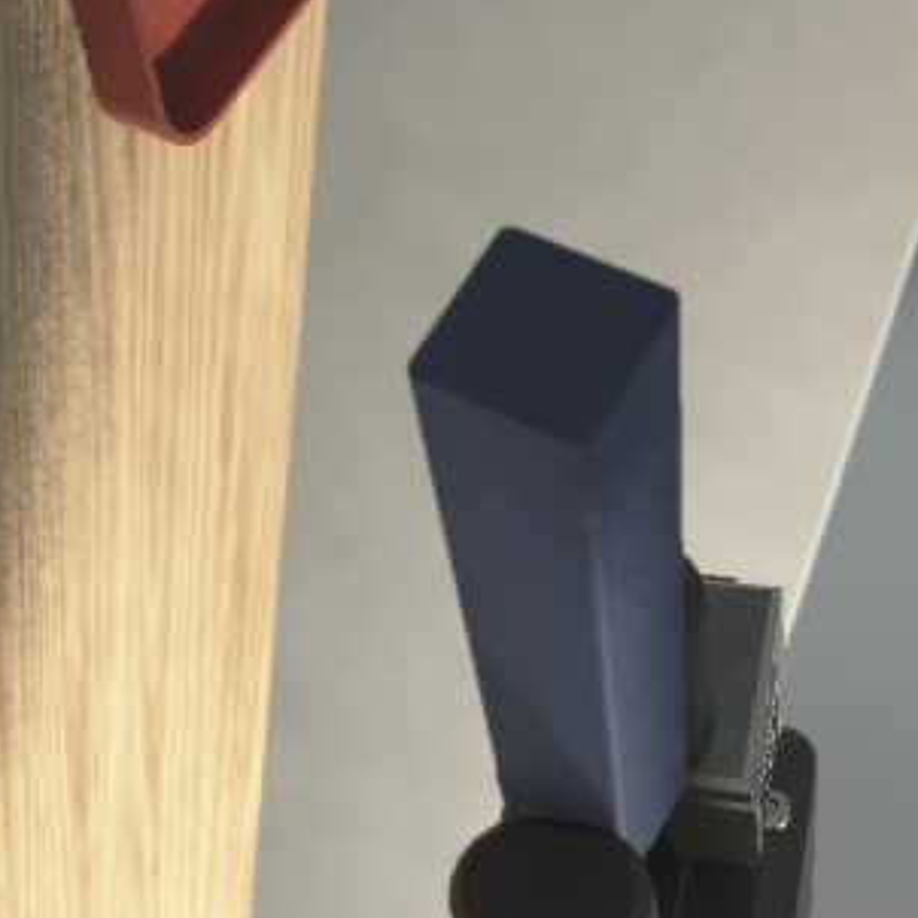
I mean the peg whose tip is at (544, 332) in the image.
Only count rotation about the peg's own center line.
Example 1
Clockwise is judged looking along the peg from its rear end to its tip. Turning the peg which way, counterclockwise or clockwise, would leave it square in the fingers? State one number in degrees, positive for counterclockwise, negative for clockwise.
-17.9

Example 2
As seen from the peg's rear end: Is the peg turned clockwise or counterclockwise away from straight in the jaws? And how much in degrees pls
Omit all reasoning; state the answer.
17.9 degrees counterclockwise

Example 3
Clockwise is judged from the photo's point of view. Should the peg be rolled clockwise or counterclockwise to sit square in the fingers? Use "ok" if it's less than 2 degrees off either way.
counterclockwise

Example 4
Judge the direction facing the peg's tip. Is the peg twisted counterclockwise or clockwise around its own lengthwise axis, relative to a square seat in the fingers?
clockwise
